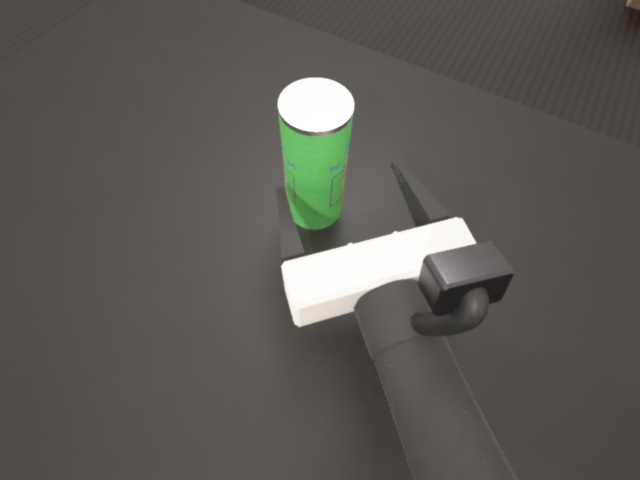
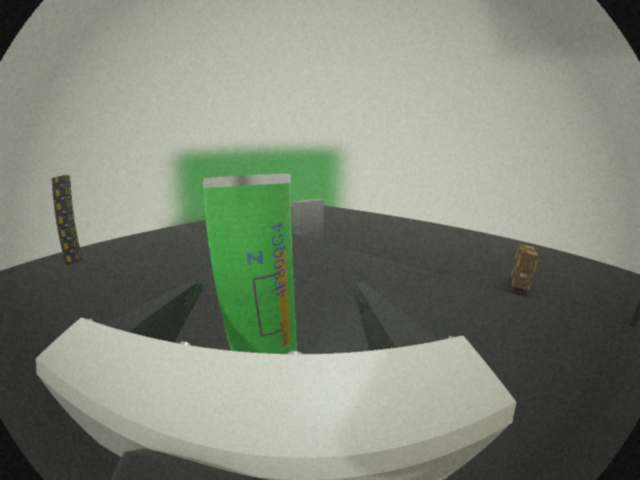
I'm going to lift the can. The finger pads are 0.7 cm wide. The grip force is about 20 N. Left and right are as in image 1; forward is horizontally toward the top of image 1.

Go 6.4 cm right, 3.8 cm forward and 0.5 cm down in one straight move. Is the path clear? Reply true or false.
false
